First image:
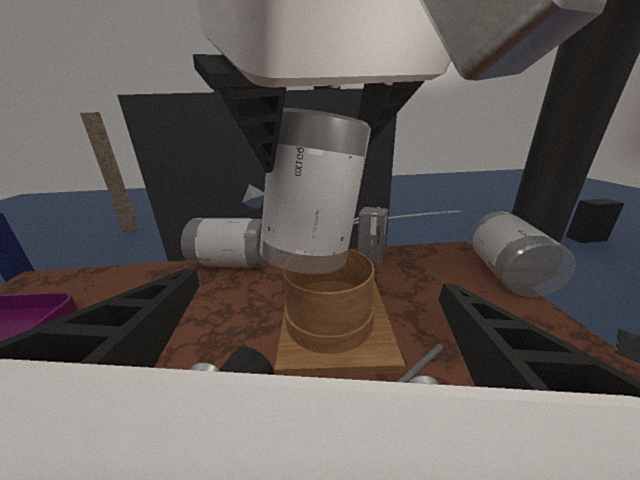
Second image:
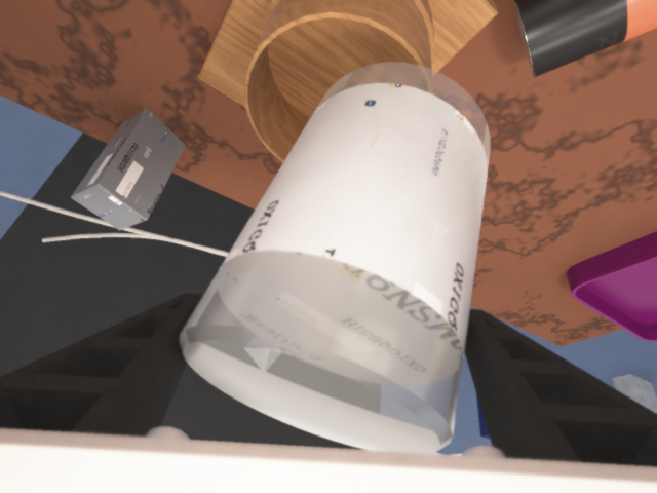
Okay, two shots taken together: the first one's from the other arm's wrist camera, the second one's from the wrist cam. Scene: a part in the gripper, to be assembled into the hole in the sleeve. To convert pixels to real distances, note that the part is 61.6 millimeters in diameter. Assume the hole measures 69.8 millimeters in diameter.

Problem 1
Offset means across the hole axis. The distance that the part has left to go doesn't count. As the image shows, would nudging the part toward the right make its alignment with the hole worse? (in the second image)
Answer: Yes
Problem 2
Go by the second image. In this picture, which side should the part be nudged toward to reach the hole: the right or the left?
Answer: It should be nudged toward the left.
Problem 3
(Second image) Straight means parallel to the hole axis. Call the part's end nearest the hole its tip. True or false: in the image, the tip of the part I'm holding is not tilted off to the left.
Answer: True
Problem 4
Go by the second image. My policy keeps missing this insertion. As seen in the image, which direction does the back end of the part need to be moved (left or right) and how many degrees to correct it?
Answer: Right, 12 degrees
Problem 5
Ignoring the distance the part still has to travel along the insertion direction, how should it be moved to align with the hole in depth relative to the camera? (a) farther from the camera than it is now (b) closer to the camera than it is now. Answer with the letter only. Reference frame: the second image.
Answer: a
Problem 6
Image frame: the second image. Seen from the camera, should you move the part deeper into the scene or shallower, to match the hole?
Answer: Deeper
